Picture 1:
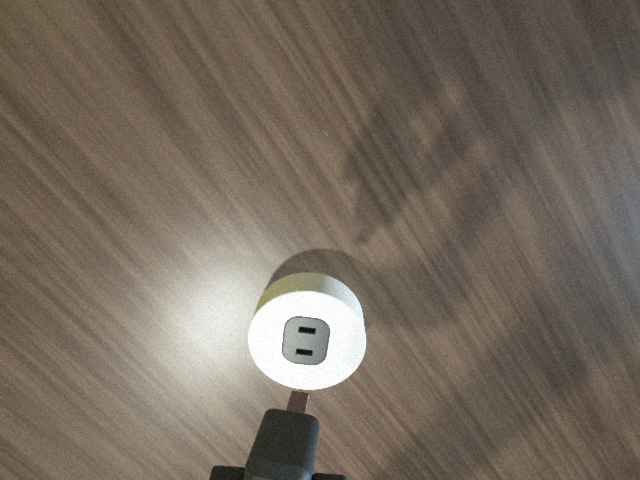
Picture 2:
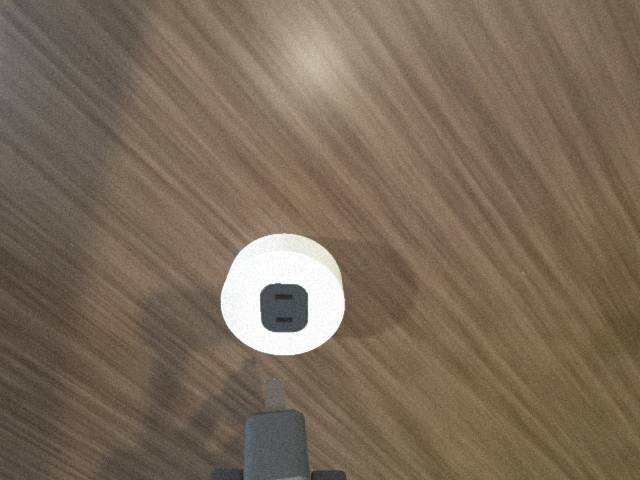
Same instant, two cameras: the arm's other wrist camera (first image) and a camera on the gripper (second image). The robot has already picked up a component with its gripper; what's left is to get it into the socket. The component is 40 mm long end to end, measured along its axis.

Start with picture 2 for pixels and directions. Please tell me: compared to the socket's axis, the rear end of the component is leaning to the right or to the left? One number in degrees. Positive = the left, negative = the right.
-6
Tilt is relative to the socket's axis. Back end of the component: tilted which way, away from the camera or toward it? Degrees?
Away from the camera, 5°
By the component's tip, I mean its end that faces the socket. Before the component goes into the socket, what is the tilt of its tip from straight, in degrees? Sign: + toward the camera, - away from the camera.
+5°
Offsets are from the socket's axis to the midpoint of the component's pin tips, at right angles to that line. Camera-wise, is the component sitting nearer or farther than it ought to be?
farther
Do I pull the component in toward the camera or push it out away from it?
Pull it in toward the camera, 4.4 mm.
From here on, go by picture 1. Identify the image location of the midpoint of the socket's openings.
[305, 341]
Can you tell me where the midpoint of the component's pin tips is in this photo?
[298, 407]
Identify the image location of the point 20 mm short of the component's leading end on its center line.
[287, 450]
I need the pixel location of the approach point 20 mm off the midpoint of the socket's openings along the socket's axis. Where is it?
[302, 369]
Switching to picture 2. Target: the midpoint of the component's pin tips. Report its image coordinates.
[275, 392]
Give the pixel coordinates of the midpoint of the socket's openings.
[284, 309]
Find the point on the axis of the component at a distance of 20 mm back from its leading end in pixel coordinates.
[277, 445]
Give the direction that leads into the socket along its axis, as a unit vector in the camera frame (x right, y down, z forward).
[-0.02, -0.41, 0.91]
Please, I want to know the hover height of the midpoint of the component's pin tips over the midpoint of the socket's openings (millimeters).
45.5 mm
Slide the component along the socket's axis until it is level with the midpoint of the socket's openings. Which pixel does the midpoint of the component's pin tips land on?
[284, 317]
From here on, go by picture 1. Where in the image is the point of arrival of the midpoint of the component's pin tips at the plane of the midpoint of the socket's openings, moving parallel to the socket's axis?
[306, 333]
